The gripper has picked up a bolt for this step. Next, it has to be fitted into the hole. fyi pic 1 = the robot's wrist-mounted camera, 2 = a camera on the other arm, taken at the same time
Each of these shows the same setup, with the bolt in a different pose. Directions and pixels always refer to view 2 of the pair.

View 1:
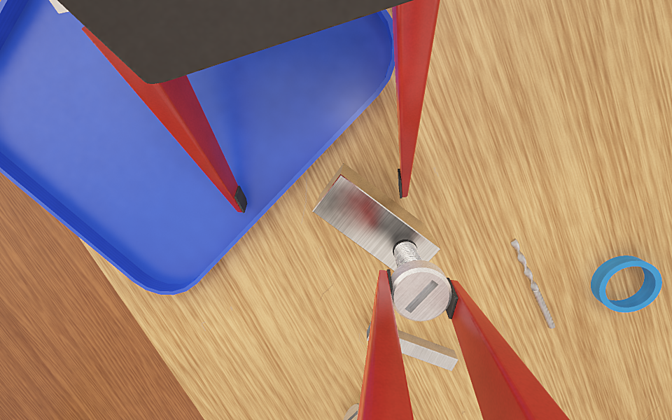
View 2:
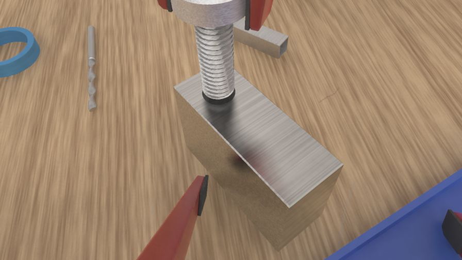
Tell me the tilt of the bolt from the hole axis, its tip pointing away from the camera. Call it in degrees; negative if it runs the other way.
0

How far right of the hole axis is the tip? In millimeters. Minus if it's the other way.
0.0

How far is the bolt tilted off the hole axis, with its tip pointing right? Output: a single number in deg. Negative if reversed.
0

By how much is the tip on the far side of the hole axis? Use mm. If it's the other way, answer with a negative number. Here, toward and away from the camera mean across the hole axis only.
-0.1
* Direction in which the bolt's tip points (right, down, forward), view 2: [0.02, 0.60, 0.80]
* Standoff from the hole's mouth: 2.4 mm

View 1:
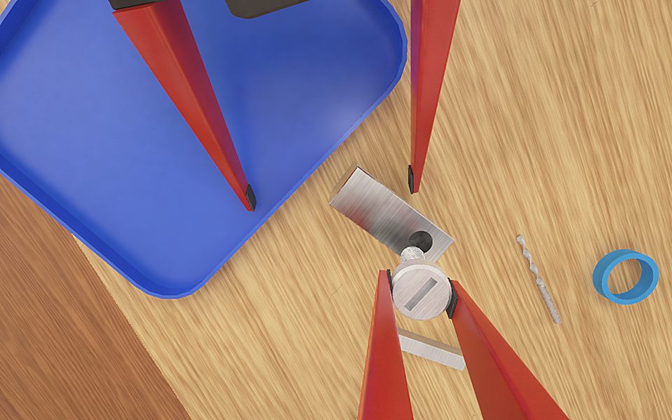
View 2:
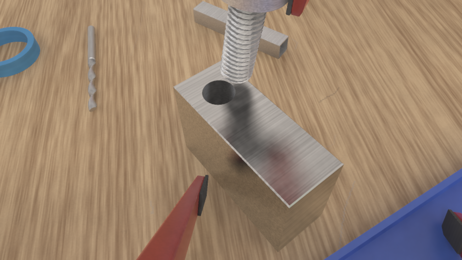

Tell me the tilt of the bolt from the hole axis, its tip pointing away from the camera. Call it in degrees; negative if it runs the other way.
3

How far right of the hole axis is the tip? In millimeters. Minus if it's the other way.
6.6

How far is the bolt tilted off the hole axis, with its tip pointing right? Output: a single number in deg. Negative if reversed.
-8

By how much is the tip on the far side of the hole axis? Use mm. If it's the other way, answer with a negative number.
4.4
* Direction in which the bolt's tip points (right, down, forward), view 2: [-0.12, 0.55, 0.82]
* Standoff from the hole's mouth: 5.5 mm

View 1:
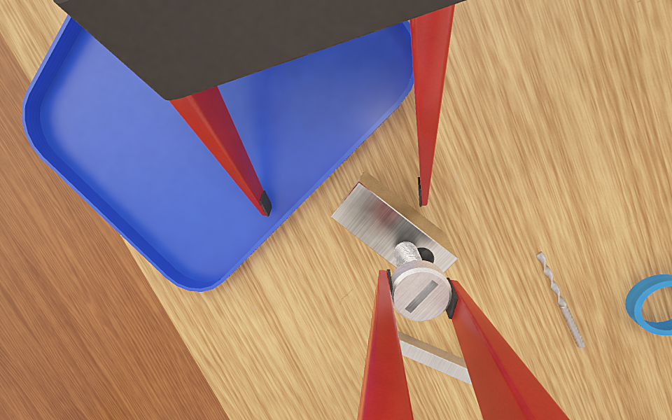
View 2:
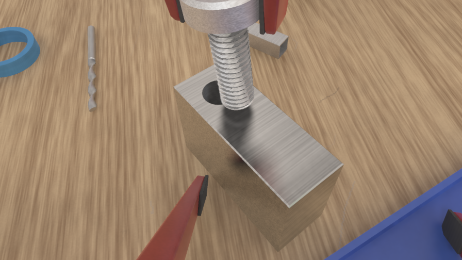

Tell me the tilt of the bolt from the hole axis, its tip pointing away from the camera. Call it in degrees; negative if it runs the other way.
-3

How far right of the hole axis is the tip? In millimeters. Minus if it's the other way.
6.7

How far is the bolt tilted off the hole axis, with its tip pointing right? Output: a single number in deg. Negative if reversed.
5

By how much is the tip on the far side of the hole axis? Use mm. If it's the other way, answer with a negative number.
-6.5
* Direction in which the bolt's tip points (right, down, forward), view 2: [0.11, 0.63, 0.77]
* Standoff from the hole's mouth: 3.5 mm
